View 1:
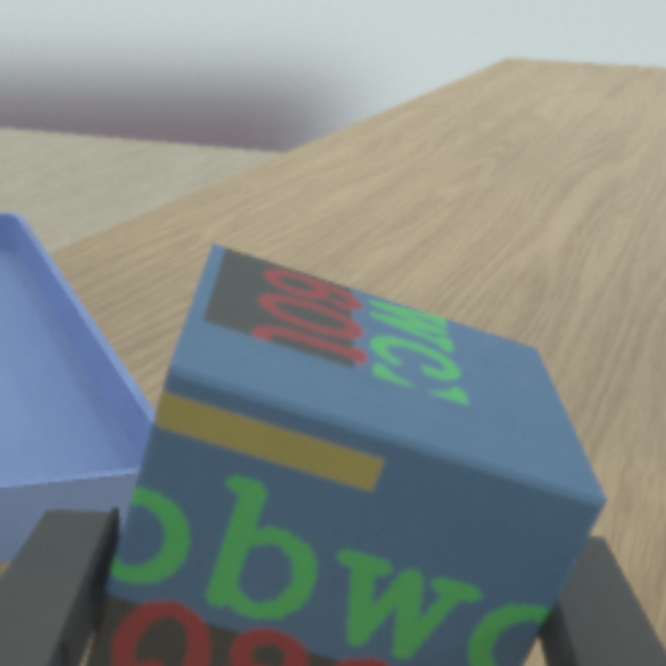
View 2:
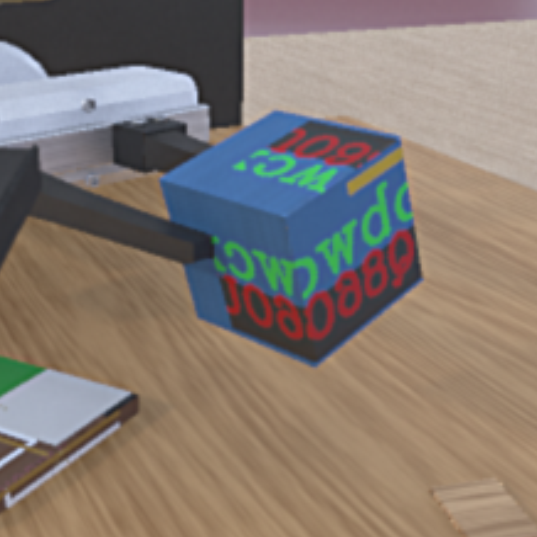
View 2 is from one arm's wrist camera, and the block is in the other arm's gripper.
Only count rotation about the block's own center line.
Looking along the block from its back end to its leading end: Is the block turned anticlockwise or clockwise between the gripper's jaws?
Clockwise
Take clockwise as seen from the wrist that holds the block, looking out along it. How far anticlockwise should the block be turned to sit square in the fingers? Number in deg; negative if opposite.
+16
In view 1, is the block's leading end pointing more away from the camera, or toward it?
Away
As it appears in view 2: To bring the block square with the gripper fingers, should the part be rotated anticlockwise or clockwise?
Clockwise
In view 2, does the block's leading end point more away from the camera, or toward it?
Toward
